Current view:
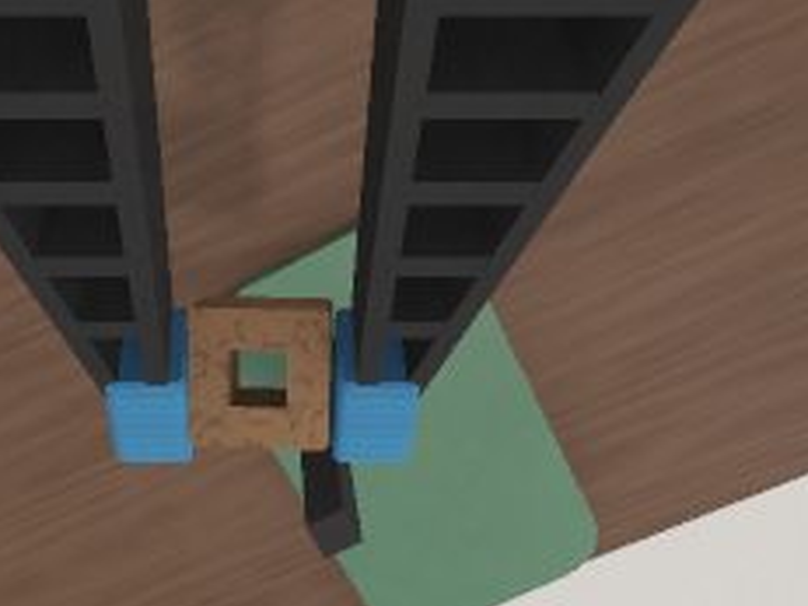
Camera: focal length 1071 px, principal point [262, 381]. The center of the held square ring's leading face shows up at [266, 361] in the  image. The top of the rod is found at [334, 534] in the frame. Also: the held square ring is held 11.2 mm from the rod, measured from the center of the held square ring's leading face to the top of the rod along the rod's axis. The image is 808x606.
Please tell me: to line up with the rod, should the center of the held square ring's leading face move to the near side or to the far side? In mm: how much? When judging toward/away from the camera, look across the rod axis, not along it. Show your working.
Leading end at [266, 361], rod at [334, 534]
Gap along the axis ≈ 11.2 mm
Pushed straight on, it lands at [266, 330]
Its miss has a component of 208.4 px to the near side
Scale that way ≈ 6.28 px/mm
Offset = 208.4 / 6.28 = 33.2 mm
Answer: Far side, 33.2 mm
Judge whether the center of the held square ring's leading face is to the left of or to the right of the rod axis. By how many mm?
Left, 7.5 mm
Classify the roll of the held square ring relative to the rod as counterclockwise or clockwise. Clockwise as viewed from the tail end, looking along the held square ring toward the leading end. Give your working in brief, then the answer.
Across its leading end, its midline runs from [201, 360] to [332, 363]
Matched to the rod, that would run from [209, 390] to [324, 332]
So it's rolled about 29° clockwise
Answer: Clockwise
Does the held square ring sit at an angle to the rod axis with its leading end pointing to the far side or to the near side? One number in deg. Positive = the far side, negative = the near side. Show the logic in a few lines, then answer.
Leading end at [266, 361]
10 mm back along its center line: [259, 378]
If it were straight, that would be at [266, 393]
The difference has a component of 15.1 px to the near side
At about 7.74 px/mm, that's 15.1 / 7.74 = 2.0 mm
Its tail end leans asin(2.0 / 10) = 12° that way, so its leading end points to the far side
Answer: 12
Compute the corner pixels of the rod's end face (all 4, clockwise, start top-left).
[305, 527], [343, 509], [363, 541], [325, 559]
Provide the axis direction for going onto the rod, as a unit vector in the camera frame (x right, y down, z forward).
[0.00, -0.40, 0.92]
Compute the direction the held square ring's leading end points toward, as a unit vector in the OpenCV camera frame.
[0.09, -0.22, 0.97]
